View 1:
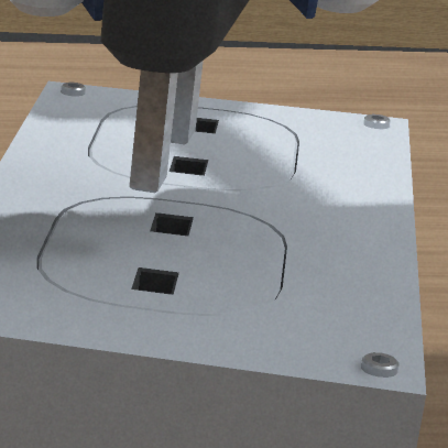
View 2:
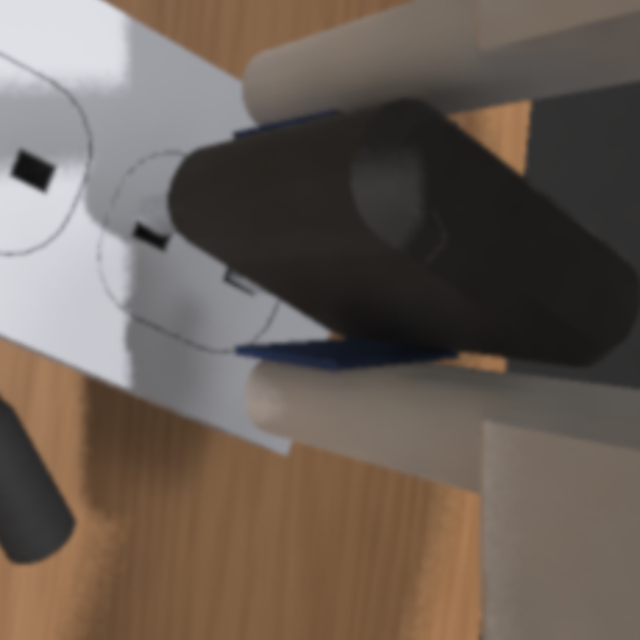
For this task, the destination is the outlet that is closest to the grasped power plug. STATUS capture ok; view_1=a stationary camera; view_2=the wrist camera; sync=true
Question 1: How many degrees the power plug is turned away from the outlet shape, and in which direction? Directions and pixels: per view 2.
5° clockwise
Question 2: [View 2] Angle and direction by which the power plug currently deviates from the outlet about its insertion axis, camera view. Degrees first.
5° clockwise
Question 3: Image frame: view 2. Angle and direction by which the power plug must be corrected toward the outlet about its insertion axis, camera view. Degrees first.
5° counterclockwise
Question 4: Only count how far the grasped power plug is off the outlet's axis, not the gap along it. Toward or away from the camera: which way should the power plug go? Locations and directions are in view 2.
Away from the camera
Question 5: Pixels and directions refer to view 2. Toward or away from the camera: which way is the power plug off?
Toward the camera
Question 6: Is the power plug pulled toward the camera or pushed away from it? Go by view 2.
pulled
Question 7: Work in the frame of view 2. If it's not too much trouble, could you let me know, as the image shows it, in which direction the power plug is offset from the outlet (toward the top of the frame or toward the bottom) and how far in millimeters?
Toward the top of the frame, 1.4 mm
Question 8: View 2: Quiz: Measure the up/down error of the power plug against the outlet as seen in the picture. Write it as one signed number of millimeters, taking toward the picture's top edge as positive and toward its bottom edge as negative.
+1.4 mm
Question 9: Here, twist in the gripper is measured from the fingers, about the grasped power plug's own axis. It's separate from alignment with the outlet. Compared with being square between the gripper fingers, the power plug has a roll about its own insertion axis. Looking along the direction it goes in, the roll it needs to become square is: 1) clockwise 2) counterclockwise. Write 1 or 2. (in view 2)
2
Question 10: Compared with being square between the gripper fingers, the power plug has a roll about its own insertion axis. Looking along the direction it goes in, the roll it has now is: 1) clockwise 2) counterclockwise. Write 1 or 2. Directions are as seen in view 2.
1
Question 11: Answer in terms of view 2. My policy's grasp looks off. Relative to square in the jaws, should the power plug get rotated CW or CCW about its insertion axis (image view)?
CCW
